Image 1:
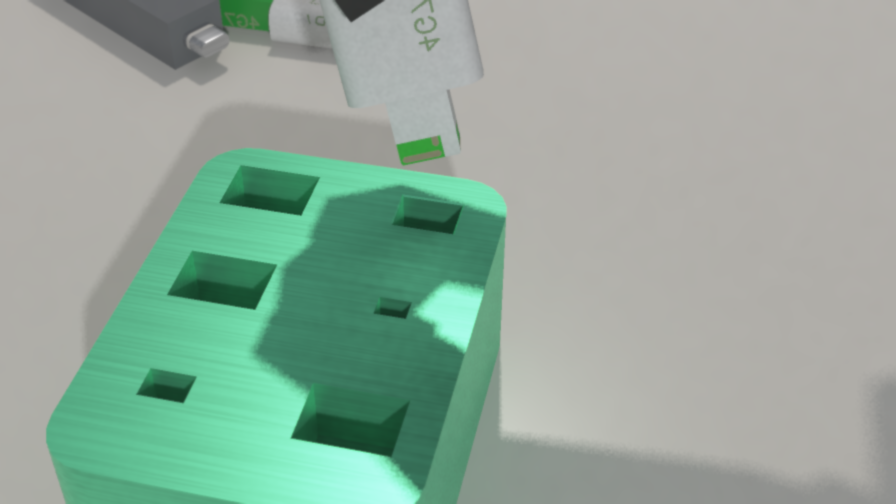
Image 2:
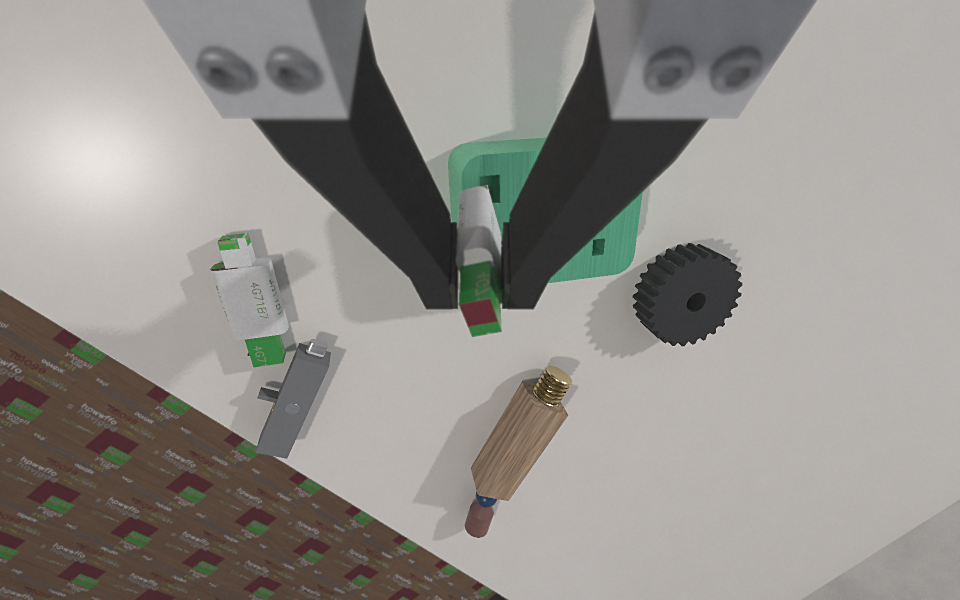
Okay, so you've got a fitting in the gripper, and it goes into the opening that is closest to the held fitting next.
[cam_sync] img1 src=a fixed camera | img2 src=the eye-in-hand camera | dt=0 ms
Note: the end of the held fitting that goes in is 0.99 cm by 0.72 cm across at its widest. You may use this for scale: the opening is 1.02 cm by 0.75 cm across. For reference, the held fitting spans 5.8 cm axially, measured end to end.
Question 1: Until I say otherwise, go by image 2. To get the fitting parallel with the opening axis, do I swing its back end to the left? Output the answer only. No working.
No
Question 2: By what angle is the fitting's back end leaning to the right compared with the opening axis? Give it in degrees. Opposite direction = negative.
-12
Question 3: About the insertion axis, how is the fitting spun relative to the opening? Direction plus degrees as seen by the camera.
CCW 15°
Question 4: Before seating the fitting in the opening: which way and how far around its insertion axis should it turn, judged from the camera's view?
clockwise 15°
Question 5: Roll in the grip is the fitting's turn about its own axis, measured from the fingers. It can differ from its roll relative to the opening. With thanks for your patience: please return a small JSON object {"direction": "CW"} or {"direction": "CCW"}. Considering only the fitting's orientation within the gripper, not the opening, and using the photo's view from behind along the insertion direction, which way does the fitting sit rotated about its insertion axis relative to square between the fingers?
{"direction": "CCW"}
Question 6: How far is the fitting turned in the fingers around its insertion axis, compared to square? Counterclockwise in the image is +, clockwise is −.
15°
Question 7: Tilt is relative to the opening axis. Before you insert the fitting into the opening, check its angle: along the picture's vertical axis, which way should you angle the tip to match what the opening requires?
Down
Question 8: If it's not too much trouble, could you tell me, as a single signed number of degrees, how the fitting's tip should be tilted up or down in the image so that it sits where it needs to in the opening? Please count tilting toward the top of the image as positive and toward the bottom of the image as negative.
-17°
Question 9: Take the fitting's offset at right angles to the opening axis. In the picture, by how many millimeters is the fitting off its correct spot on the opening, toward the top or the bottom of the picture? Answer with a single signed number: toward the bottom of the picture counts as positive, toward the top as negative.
+1 mm
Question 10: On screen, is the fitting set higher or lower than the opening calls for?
lower
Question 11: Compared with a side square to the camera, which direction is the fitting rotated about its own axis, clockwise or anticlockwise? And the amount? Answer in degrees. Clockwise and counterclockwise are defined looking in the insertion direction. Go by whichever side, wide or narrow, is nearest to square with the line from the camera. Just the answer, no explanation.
15° anticlockwise
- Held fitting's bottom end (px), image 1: (431, 152)
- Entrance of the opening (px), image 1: (427, 214)
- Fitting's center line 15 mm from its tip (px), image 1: (410, 65)
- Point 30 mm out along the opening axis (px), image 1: (426, 60)
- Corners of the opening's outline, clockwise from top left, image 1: (403, 195), (463, 204), (453, 233), (391, 223)
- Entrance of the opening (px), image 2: (490, 190)
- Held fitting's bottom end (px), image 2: (480, 198)
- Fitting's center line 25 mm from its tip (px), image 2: (480, 241)
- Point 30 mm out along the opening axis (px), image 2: (513, 211)
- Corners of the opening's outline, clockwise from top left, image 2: (479, 176), (499, 175), (500, 202), (480, 204)
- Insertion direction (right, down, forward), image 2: [-0.22, -0.44, 0.87]
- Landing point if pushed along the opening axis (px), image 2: (475, 193)
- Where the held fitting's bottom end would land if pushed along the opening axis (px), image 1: (431, 193)
